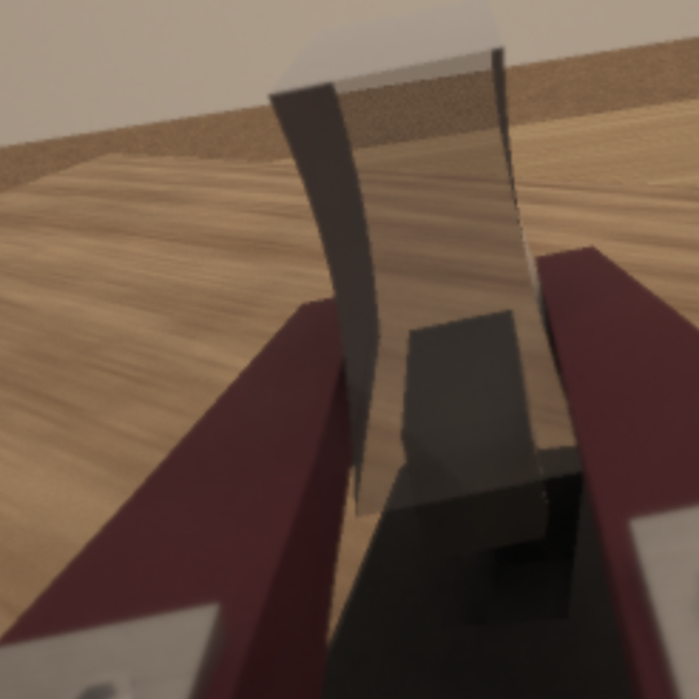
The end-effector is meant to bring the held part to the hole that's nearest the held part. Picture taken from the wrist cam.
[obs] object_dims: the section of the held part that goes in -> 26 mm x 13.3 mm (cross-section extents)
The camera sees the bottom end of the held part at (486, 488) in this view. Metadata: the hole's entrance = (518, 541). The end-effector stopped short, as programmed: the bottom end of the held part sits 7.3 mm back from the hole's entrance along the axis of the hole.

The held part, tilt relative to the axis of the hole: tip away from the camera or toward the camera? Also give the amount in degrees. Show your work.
If it were straight, the held part would be seen about 60° from end-on
It's seen about 60° from end-on
Its upper end leans 60 - 60 = 0°
Final answer: 0 degrees

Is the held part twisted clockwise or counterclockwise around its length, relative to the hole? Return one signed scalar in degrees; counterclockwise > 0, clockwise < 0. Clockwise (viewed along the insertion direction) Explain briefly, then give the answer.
Across its tip, its midline runs from (438, 498) to (535, 478)
Matched to the hole, that would run from (439, 492) to (535, 483)
So it's rolled about 11° counterclockwise
Final answer: +11

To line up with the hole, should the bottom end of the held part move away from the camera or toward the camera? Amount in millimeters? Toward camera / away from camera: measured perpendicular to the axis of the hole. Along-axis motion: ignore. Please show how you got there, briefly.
Tip at (486, 488), hole at (518, 541)
Gap along the axis ≈ 7.3 mm
Pushed straight in, it lands at (499, 549)
Its miss has a component of 2.6 px toward the camera
Scale that way ≈ 5.34 px/mm
Offset = 2.6 / 5.34 = 0.5 mm
Final answer: Away, 0.5 mm

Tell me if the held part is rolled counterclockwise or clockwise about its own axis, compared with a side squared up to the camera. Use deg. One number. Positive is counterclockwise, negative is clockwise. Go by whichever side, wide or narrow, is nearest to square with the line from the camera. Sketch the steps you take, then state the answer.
Across its tip, its midline runs from (438, 498) to (535, 478)
Square to the camera, that would run from (438, 500) to (535, 476)
So it's rolled about 4° clockwise
Final answer: -4

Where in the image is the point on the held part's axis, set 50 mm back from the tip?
(400, 63)

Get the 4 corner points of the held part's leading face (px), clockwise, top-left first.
(438, 446), (528, 428), (544, 537), (437, 559)

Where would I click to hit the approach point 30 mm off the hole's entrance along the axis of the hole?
(467, 290)
